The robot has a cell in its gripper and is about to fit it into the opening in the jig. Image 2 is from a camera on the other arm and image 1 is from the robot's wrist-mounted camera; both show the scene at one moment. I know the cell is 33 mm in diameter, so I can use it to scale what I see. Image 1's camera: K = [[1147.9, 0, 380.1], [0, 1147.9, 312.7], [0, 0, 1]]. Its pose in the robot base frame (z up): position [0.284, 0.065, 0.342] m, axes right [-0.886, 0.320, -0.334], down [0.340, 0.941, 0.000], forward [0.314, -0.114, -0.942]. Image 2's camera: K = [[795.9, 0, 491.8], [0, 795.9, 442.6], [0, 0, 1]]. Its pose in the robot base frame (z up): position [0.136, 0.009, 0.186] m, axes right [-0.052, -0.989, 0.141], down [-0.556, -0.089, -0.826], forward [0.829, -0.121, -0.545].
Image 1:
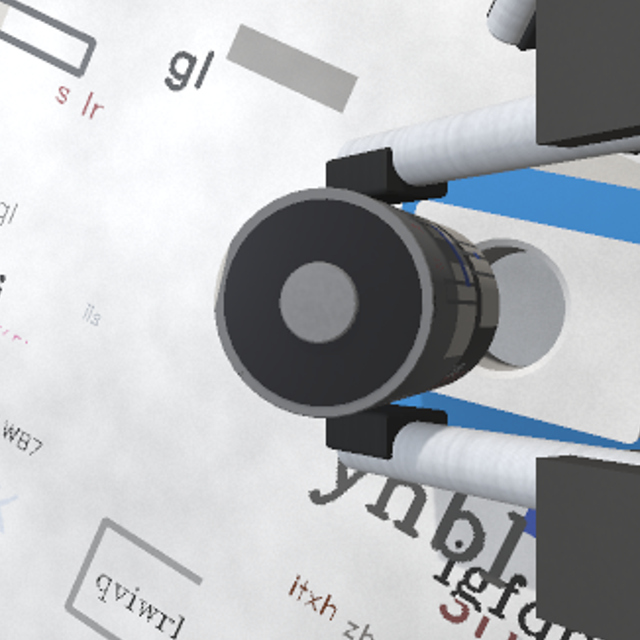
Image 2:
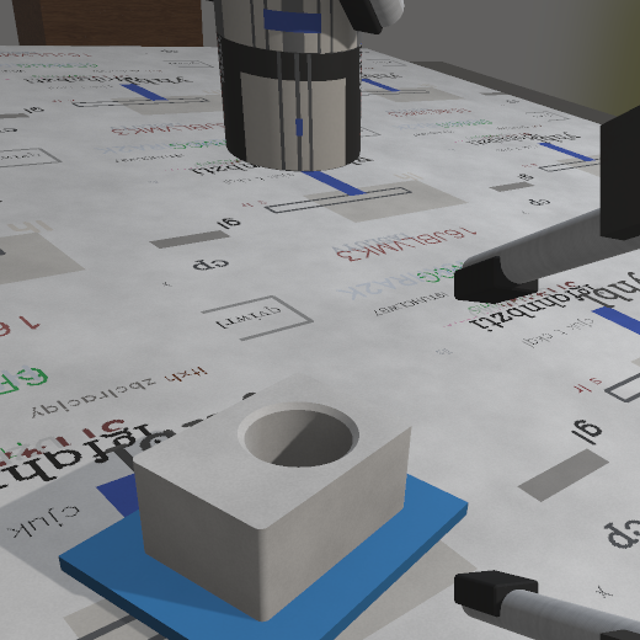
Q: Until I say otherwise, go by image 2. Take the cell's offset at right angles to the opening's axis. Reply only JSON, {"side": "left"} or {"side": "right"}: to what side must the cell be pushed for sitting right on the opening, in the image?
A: {"side": "right"}

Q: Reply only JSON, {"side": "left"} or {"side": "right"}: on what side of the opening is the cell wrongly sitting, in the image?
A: {"side": "left"}
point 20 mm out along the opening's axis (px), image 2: (300, 378)
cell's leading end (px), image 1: (415, 306)
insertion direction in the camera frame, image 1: [0.33, 0.00, 0.94]
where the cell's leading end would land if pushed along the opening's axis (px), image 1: (517, 308)

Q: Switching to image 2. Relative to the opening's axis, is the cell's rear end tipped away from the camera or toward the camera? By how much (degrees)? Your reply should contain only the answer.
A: toward, 4.4 deg
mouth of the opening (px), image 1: (501, 308)
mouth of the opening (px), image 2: (299, 432)
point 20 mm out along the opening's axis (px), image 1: (482, 308)
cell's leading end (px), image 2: (294, 148)
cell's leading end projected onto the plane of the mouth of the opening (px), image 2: (292, 439)
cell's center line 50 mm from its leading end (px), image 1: (342, 303)
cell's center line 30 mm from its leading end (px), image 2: (289, 17)

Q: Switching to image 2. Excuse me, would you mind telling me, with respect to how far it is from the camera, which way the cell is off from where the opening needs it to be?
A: Too near the camera

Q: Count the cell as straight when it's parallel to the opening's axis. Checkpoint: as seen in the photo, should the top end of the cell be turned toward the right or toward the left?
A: right

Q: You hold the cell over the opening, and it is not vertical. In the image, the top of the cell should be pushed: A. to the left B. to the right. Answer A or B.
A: B
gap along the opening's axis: 89.0 mm

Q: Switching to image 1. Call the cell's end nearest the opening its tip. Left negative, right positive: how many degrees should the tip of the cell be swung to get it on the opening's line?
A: 4.9°

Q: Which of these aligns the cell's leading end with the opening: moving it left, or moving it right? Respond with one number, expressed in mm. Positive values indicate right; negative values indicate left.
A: -4.5

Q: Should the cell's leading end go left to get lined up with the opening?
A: yes
